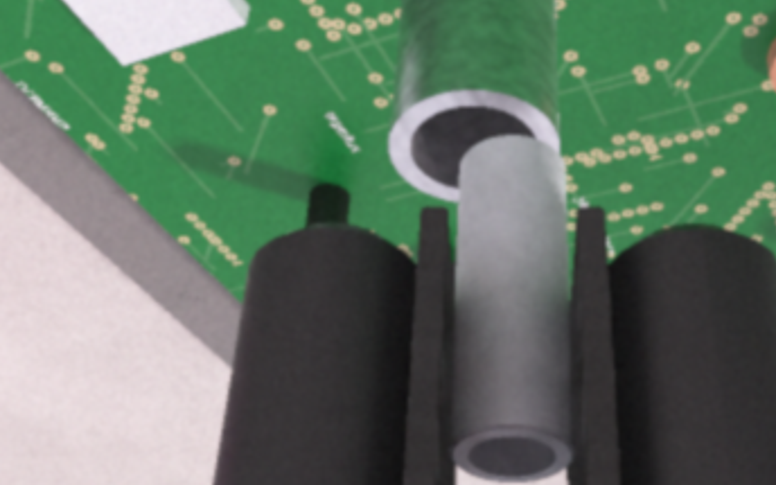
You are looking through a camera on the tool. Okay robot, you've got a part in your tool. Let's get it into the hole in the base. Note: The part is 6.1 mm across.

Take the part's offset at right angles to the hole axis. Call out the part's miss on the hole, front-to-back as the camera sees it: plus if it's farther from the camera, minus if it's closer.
-2.6 mm
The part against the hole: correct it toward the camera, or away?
away
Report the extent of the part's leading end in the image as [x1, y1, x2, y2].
[459, 135, 565, 203]
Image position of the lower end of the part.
(512, 170)
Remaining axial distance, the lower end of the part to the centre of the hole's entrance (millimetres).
3.8 mm
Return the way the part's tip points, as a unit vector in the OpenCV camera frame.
[0.03, -0.80, 0.60]
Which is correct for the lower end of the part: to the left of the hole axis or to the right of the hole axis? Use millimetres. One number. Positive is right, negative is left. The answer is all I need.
2.3
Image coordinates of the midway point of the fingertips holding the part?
(512, 301)
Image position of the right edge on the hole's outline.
(538, 150)
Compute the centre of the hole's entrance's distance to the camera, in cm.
7.3 cm
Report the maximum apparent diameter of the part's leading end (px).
105 px
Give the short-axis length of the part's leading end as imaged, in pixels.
68 px
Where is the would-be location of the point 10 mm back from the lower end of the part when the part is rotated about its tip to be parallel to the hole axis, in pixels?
(512, 317)
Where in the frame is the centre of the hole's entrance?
(474, 149)
